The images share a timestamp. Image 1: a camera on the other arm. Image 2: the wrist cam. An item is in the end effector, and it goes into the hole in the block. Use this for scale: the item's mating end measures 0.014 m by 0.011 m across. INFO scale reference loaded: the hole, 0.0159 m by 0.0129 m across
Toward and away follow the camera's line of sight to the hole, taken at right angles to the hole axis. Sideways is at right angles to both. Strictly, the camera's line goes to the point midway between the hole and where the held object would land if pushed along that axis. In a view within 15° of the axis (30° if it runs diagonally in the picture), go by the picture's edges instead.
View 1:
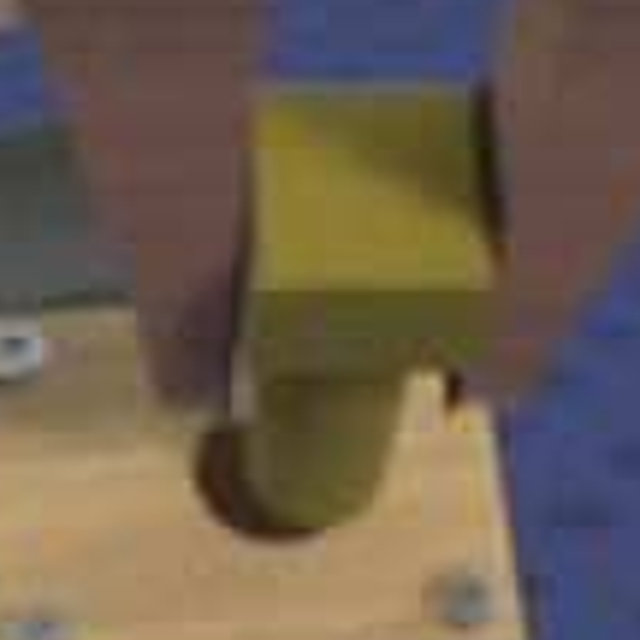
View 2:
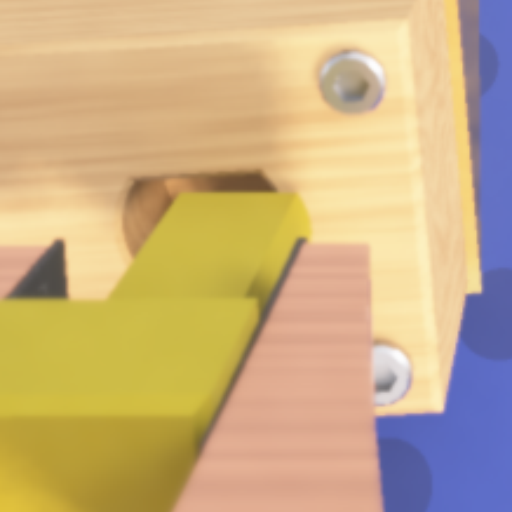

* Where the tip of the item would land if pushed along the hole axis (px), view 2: [242, 228]
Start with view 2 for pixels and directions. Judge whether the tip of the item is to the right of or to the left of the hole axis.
Right
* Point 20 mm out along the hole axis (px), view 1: [288, 368]
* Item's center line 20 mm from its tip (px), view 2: [190, 320]
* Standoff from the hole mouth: 0.1 mm
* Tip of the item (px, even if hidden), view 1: [316, 465]
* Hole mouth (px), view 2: [201, 227]
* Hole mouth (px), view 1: [274, 466]
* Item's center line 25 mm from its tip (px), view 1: [337, 340]
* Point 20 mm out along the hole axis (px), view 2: [143, 319]
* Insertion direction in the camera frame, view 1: [-0.11, 0.33, 0.94]
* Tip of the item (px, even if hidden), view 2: [242, 228]
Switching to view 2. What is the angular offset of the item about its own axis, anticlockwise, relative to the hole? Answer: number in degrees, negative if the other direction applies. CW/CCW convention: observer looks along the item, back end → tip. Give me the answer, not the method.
-3
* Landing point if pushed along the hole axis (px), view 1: [316, 465]
